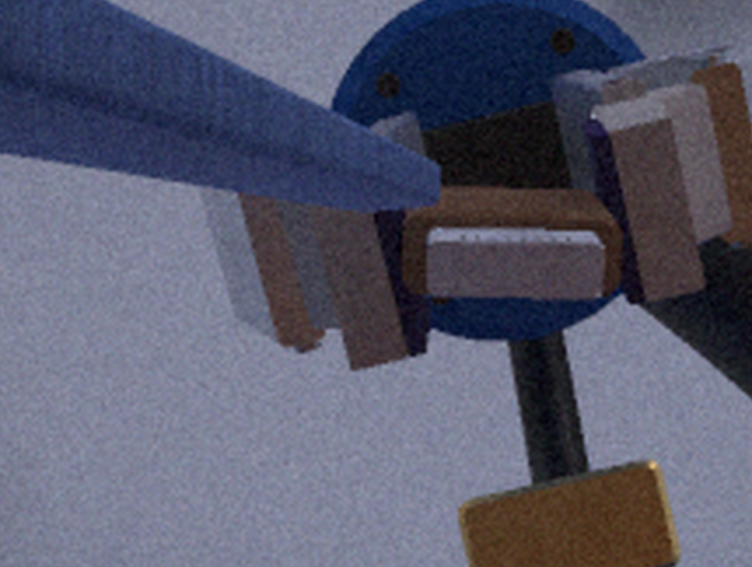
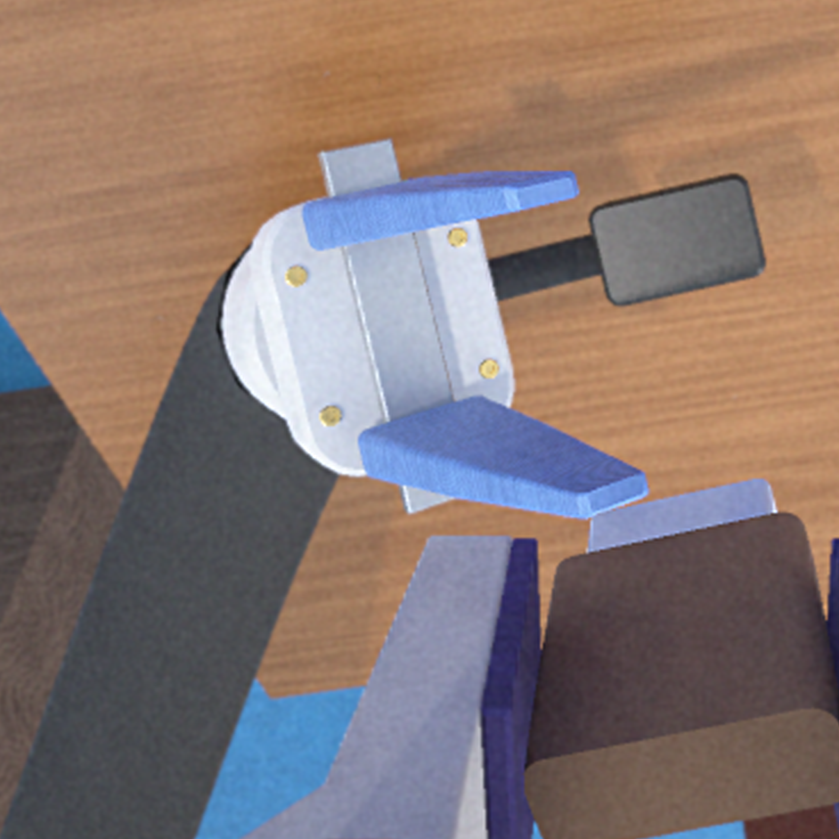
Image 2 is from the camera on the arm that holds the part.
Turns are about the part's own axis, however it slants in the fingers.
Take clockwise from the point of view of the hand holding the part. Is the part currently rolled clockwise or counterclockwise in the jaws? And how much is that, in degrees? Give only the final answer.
counterclockwise, 14.8°
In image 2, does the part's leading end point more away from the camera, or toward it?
away
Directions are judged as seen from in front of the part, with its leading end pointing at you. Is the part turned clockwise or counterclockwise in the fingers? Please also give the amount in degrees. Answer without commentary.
clockwise, 14.8°
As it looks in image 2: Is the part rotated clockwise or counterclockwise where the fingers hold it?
counterclockwise
